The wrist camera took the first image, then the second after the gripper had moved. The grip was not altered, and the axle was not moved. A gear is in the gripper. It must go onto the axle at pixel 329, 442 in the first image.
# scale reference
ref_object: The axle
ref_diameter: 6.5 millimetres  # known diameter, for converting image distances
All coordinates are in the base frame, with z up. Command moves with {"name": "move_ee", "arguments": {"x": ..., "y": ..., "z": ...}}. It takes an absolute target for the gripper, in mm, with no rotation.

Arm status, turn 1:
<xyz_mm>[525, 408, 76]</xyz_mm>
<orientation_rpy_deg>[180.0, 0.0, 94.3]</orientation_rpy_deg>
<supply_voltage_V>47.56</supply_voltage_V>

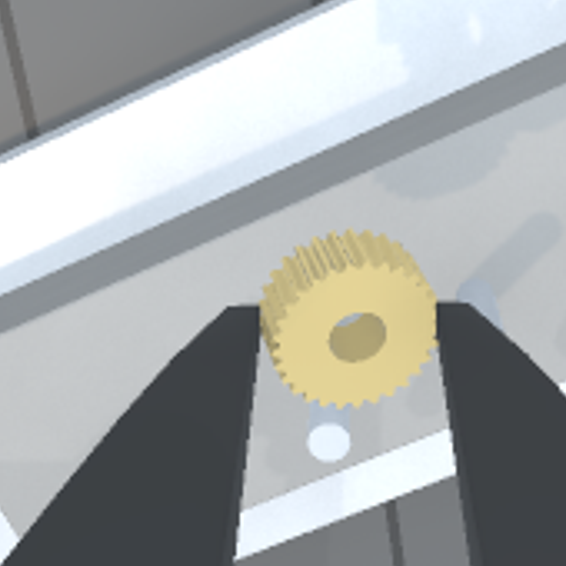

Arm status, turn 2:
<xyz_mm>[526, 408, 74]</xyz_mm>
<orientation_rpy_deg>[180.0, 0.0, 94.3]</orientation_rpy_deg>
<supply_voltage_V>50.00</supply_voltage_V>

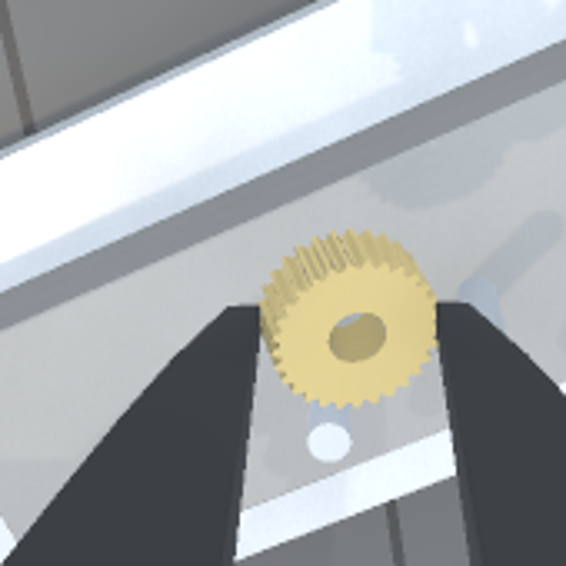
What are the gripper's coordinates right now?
[526, 408, 74]
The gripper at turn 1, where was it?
[525, 408, 76]
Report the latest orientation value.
[180.0, 0.0, 94.3]
